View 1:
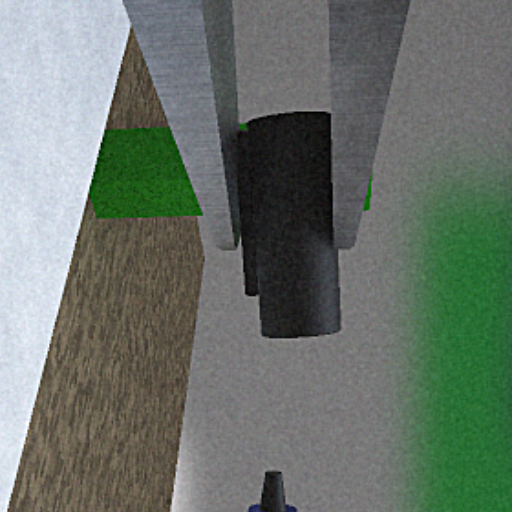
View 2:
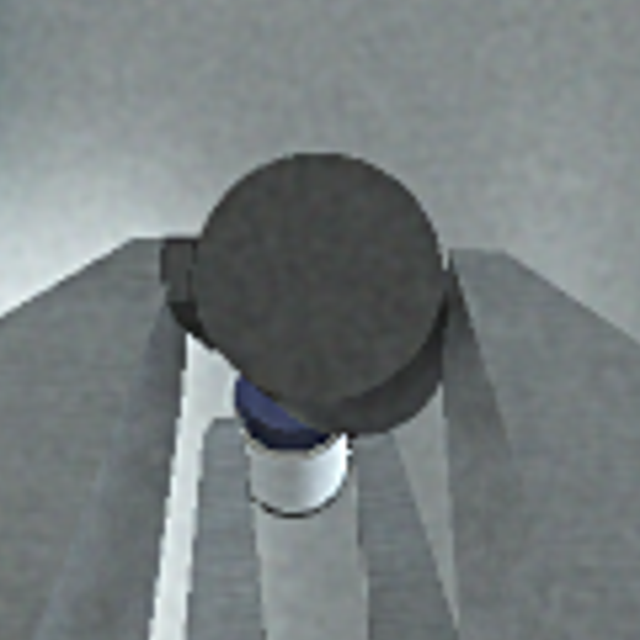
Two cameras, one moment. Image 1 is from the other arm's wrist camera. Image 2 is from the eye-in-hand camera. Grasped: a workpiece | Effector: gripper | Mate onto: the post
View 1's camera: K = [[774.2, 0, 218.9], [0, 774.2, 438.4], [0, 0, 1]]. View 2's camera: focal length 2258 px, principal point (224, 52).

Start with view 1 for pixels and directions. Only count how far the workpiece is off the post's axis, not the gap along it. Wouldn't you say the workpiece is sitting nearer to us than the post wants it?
Yes
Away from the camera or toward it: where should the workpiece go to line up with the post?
Away from it
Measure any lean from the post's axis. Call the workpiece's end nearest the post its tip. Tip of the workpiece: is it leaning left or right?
Right.
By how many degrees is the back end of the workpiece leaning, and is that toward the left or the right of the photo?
5°, toward the left.
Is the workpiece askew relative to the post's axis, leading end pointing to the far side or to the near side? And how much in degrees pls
4 deg to the far side
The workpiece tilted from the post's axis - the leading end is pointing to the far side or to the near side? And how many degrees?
4 deg to the far side
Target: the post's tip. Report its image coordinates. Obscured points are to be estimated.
(273, 472)
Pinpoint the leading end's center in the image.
(301, 333)
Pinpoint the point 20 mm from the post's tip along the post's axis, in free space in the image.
(276, 375)
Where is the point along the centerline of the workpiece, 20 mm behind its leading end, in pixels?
(295, 226)
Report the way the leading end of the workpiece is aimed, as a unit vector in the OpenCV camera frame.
[0.08, 0.97, 0.24]
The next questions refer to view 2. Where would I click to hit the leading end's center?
(352, 338)
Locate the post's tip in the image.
(290, 362)
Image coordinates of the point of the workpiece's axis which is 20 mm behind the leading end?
(336, 309)
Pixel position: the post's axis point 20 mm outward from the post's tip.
(289, 319)
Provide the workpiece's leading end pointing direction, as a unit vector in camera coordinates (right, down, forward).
[0.11, 0.23, 0.97]
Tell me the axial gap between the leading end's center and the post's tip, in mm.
28.6
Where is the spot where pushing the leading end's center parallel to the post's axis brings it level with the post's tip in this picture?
(345, 397)
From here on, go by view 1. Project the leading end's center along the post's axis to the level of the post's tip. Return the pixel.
(296, 477)
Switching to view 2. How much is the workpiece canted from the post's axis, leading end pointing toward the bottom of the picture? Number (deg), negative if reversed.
-5
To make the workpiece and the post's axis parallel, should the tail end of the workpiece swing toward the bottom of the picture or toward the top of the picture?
up
